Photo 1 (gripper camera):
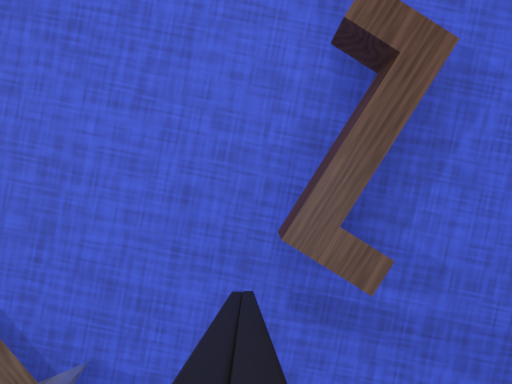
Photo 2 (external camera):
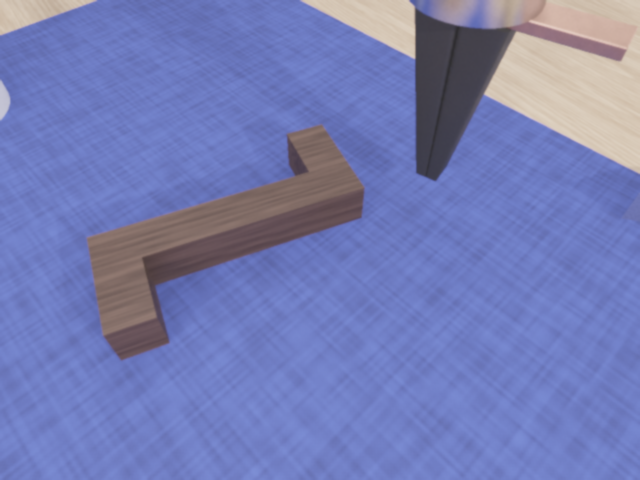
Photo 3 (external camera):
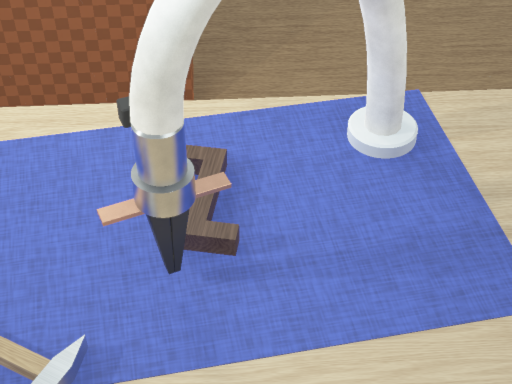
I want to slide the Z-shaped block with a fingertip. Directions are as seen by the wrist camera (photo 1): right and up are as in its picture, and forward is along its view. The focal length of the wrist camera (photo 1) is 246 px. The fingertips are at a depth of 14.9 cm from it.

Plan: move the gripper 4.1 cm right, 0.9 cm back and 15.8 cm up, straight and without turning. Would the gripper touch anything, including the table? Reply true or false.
false

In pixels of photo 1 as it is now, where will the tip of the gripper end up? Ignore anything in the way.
[313, 35]

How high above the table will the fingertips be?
2.5 cm
